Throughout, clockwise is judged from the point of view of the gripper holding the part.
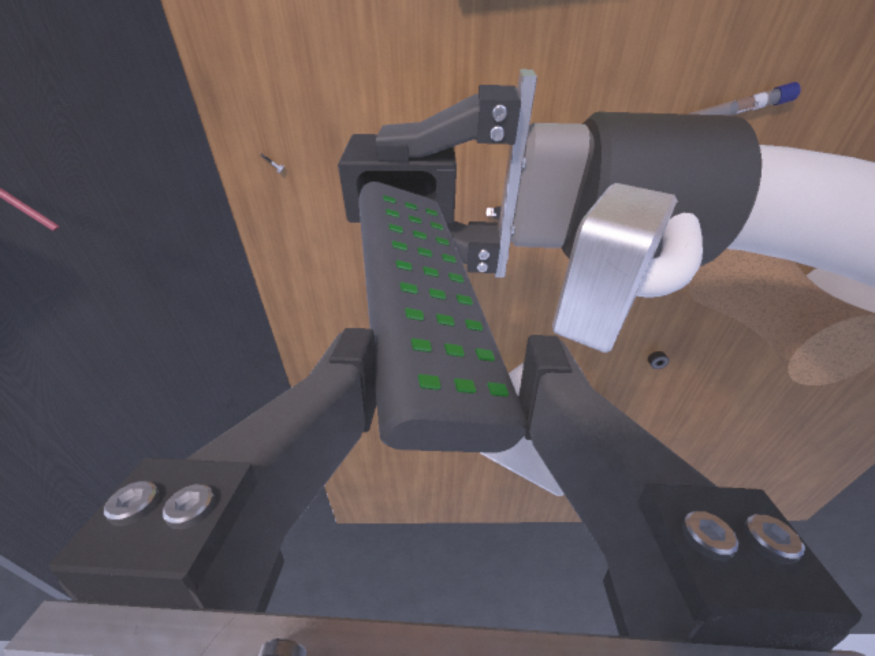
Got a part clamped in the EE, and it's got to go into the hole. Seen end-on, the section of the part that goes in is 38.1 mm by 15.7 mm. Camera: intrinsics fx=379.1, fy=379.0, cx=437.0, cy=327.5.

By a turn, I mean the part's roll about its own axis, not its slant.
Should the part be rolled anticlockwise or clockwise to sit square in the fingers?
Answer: anticlockwise
